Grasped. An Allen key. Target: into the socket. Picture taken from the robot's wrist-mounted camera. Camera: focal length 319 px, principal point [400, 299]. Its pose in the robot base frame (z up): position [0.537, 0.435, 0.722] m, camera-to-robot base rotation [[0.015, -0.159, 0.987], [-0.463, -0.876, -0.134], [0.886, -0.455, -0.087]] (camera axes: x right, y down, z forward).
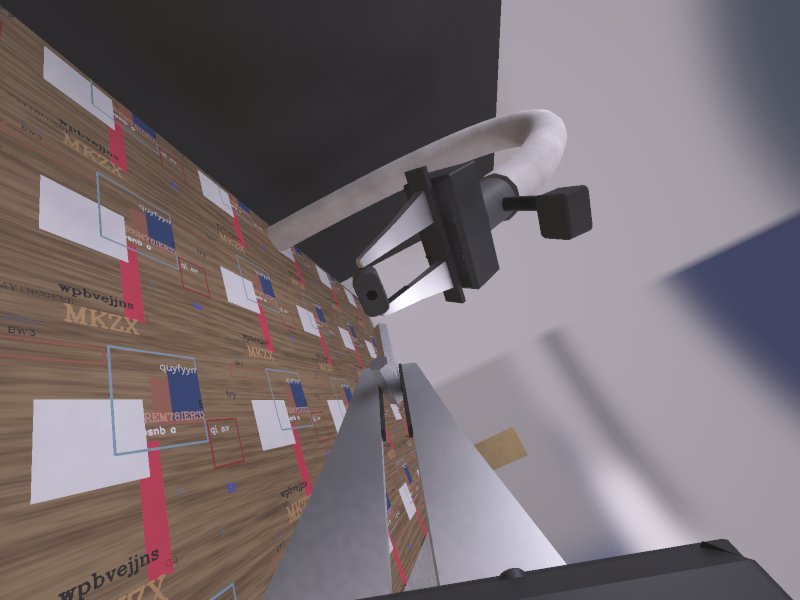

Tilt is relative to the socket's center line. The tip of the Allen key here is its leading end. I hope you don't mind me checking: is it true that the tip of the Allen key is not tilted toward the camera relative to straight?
No
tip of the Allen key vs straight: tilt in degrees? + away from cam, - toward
-6°
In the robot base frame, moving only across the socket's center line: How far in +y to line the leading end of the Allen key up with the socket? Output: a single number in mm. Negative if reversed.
-4
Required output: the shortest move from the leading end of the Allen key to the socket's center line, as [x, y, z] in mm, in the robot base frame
[1.2, -4.5, -3.2]
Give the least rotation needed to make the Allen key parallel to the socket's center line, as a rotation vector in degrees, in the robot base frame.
[-1, 2, -5]
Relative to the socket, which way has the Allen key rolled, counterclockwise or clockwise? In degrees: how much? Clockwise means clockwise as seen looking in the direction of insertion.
counterclockwise, 1 deg
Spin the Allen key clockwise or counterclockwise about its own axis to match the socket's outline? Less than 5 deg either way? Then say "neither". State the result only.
neither
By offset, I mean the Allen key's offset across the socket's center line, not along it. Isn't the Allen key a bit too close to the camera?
Yes
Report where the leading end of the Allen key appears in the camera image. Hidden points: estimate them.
[381, 328]
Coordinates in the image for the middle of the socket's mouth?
[371, 295]
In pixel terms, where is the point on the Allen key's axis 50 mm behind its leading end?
[394, 394]
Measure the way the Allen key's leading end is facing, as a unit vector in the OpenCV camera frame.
[-0.16, -0.47, 0.87]
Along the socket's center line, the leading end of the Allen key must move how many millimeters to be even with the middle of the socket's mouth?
62 mm
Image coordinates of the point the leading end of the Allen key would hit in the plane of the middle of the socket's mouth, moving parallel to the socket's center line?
[372, 288]
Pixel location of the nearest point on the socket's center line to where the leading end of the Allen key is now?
[380, 337]
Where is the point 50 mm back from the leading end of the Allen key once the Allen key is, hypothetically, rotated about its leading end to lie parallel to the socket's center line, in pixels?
[393, 385]
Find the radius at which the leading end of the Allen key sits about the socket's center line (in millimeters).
6 mm
